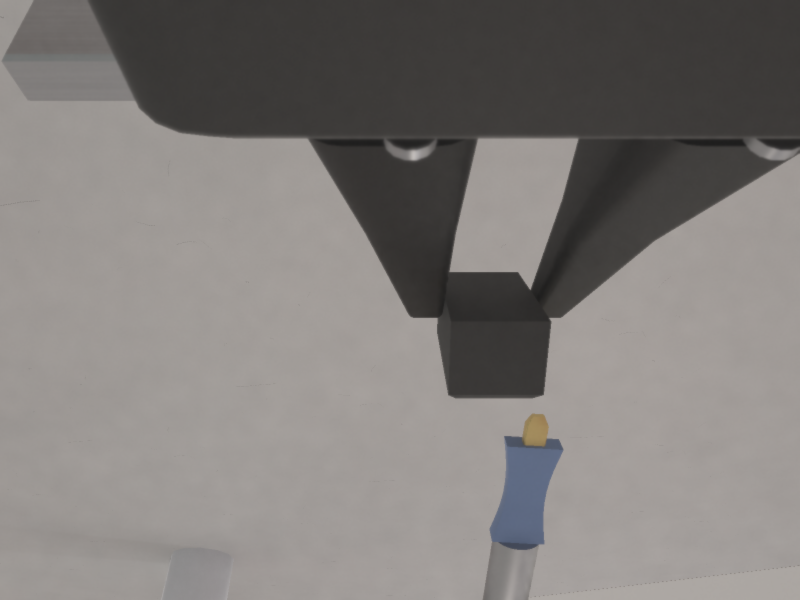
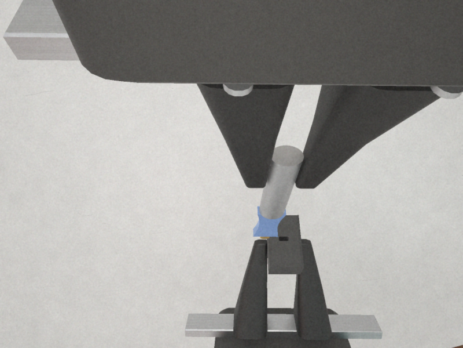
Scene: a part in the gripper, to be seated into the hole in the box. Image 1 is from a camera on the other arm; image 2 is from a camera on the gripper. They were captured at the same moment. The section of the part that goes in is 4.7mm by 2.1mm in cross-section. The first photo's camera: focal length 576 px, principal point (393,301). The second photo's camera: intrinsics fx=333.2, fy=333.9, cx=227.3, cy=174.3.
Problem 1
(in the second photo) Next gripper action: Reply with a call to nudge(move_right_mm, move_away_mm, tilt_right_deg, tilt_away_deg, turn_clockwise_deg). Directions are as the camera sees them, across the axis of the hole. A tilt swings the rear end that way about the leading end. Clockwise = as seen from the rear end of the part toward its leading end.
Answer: nudge(9.9, 5.3, -4, -1, 0)

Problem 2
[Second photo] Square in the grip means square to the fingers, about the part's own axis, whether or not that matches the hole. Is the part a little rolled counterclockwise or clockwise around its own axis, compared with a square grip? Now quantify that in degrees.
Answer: 0 deg

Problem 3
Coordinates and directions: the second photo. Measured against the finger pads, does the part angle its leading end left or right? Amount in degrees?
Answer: 0 deg
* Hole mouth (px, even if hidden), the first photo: (486,366)
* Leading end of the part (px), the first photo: (538,415)
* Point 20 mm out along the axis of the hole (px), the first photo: (481,448)
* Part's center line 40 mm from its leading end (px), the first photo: (511,564)
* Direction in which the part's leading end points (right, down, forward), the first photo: [0.07, -0.93, -0.35]
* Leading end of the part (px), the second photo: (264,237)
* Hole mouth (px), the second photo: (283,238)
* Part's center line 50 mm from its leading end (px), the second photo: (277,189)
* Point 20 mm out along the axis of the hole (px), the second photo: (287,223)
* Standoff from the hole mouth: 9.7 mm
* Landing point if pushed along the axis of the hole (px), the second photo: (263,244)
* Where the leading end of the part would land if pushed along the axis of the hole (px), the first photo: (542,373)

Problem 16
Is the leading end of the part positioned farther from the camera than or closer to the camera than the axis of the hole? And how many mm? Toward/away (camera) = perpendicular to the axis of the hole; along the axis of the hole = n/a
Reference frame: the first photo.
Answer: Closer, 0.5 mm
